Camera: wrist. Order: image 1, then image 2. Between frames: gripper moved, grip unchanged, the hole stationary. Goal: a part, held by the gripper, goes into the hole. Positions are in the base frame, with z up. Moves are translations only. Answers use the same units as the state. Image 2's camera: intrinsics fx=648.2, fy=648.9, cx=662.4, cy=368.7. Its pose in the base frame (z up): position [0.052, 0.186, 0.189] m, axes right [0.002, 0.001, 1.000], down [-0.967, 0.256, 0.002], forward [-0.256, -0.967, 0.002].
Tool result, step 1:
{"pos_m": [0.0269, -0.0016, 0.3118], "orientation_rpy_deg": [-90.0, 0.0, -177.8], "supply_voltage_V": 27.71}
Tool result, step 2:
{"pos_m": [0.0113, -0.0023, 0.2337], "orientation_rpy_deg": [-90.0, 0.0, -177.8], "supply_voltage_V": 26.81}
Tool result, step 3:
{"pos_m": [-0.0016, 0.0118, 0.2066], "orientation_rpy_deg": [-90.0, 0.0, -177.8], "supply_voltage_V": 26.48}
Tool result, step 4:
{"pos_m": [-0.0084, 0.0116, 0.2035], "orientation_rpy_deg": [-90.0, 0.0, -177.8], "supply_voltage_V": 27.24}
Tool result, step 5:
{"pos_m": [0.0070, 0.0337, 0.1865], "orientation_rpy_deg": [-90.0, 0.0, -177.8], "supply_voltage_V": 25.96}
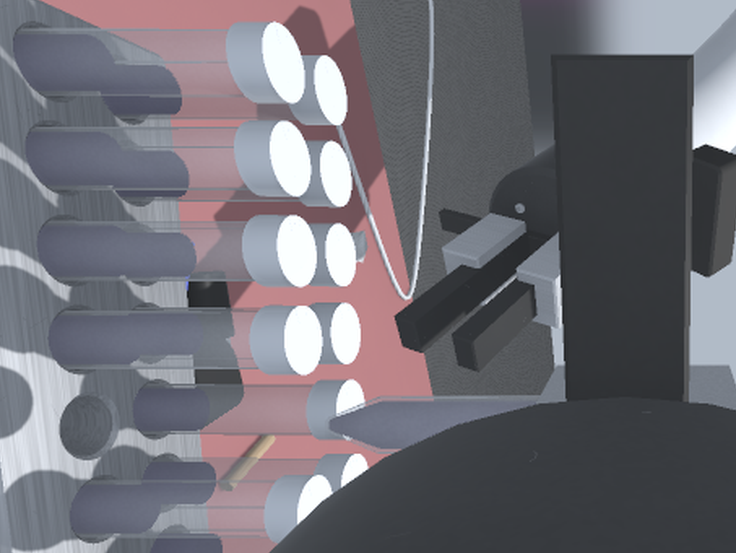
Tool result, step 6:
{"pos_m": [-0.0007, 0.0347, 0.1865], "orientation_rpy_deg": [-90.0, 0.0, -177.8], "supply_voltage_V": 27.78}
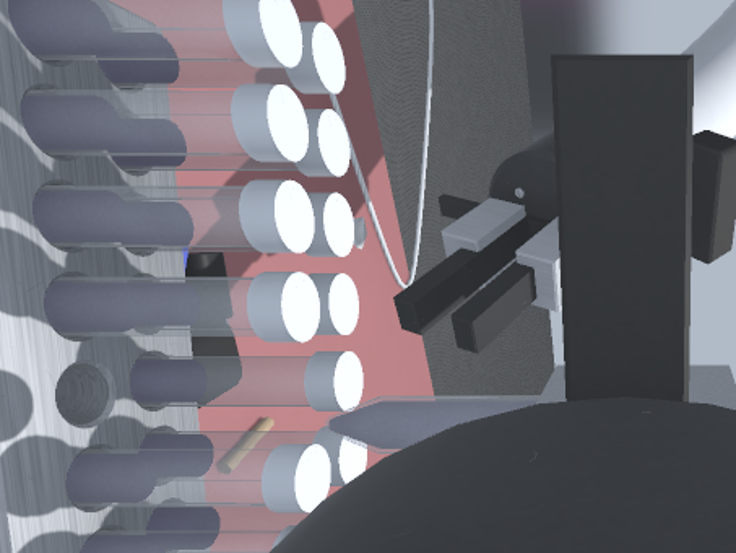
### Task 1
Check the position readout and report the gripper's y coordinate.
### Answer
0.0347
